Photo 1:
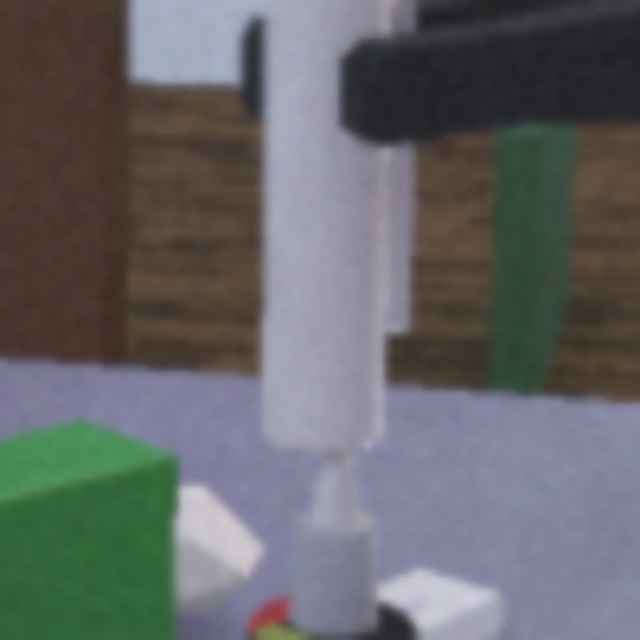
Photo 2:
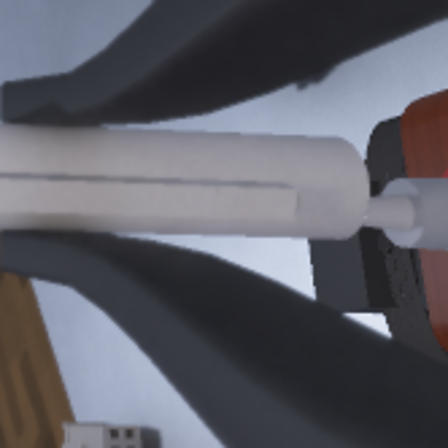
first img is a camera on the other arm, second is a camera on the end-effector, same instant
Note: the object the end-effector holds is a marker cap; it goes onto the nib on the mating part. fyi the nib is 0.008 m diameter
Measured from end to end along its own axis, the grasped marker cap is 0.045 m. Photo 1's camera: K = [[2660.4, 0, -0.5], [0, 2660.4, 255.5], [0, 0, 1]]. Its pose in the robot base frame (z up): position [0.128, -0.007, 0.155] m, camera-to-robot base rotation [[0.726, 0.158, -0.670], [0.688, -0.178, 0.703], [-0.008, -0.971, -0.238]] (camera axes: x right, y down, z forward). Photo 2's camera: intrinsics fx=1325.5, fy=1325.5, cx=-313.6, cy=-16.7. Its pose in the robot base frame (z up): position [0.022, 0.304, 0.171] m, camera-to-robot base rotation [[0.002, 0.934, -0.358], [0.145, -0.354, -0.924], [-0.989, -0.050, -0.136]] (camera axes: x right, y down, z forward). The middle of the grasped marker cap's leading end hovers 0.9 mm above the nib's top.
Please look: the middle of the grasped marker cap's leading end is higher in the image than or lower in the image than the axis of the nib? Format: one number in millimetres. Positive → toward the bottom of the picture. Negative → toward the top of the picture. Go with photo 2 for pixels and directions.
-2.4
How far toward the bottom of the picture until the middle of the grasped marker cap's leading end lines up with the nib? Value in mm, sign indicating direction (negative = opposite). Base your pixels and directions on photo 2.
2.4
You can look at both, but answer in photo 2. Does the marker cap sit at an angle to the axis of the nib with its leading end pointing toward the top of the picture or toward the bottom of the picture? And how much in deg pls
0°
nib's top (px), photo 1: (336, 453)
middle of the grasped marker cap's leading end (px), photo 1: (322, 435)
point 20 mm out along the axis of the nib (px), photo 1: (341, 233)
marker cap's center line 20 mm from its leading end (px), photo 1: (326, 217)
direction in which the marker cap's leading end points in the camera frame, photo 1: [0.01, 0.97, 0.24]
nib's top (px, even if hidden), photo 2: (346, 211)
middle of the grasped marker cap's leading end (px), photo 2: (339, 188)
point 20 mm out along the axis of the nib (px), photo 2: (167, 206)
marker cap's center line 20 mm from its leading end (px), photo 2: (160, 181)
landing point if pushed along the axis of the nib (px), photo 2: (347, 188)
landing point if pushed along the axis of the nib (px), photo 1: (322, 445)
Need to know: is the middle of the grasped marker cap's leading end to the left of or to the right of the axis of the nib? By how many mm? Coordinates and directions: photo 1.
1.3 mm left
